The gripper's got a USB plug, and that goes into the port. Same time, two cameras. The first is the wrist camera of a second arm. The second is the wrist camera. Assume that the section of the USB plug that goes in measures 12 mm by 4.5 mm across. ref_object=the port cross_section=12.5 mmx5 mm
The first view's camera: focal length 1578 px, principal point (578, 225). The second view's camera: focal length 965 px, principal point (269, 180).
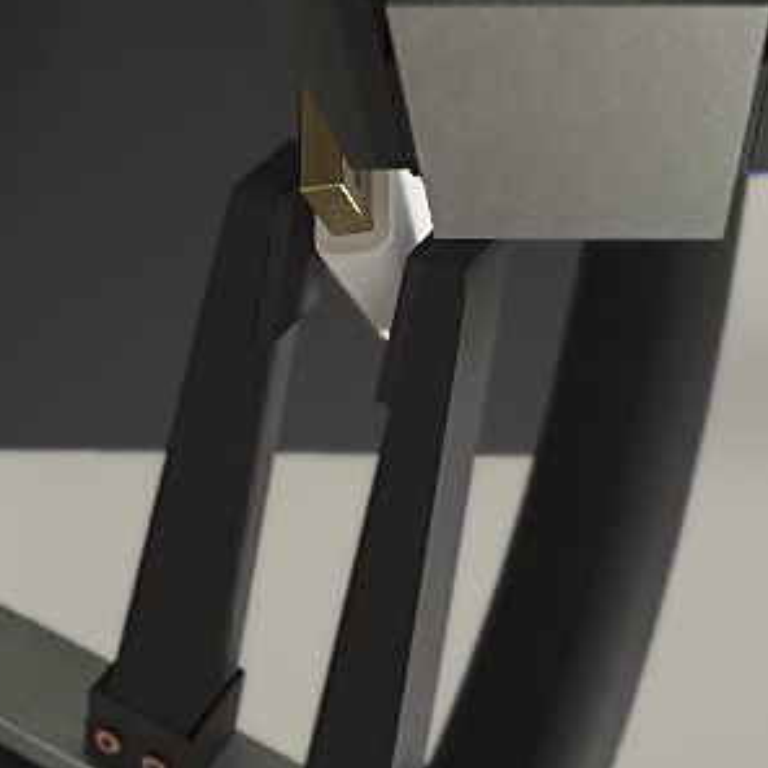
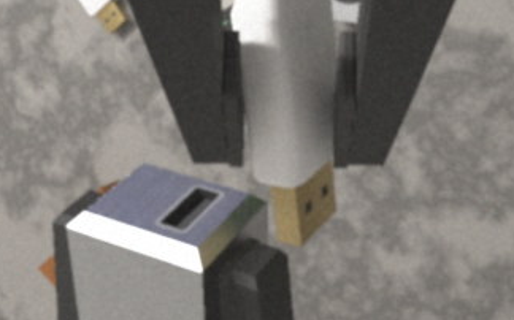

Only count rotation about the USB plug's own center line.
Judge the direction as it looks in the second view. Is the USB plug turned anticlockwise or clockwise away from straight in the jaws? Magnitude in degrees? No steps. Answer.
31° clockwise

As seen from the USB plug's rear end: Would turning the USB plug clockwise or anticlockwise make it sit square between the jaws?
Anticlockwise
